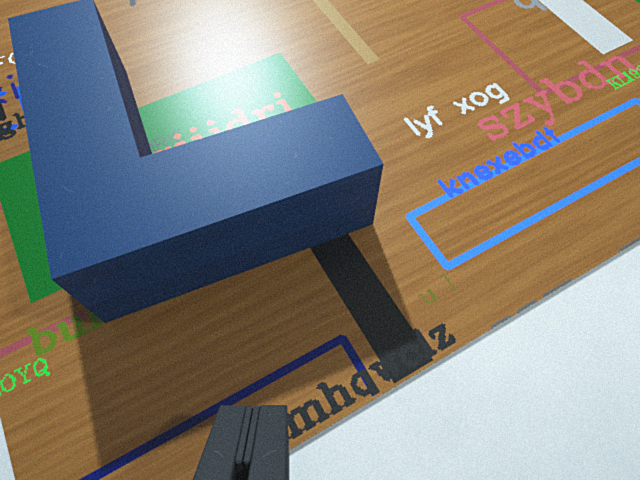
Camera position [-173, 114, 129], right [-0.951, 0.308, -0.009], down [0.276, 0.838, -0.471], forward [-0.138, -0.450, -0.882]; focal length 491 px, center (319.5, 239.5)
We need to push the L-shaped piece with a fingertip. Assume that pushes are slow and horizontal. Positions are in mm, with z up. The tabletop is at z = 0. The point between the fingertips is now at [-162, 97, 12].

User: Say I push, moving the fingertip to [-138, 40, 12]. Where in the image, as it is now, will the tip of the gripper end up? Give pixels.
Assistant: [114, 247]

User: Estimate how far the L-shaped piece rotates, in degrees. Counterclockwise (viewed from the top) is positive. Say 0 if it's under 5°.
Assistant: -17
